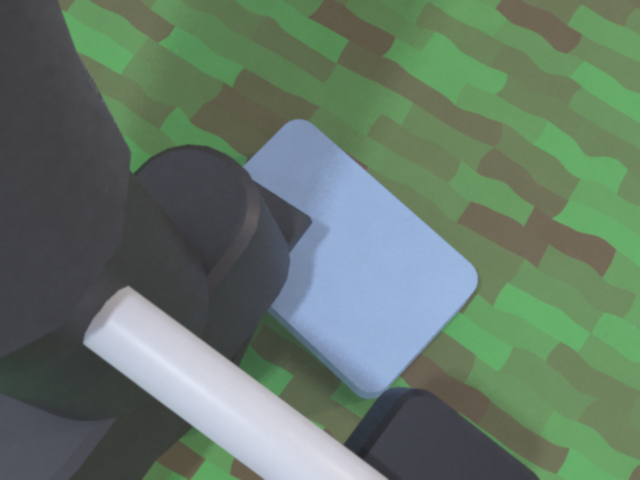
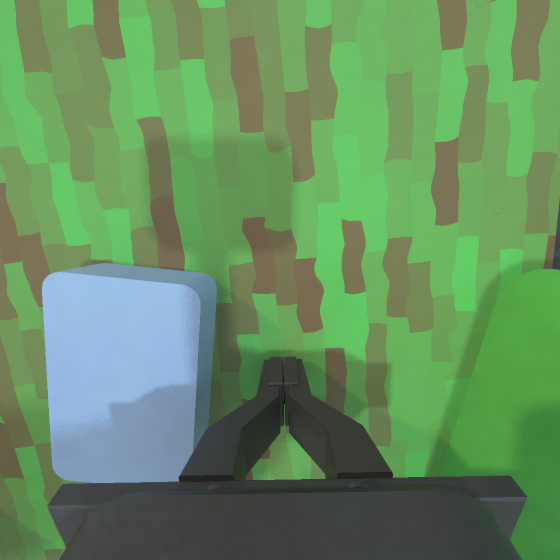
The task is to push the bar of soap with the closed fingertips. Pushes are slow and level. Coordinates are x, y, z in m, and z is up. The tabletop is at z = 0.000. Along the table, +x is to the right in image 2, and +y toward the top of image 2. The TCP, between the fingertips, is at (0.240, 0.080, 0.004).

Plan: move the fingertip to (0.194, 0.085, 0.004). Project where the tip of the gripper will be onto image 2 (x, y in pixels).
(182, 367)

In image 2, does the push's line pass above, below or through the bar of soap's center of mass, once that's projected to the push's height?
Through it

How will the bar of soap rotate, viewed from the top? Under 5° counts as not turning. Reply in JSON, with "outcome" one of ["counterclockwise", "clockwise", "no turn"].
{"outcome": "no turn"}
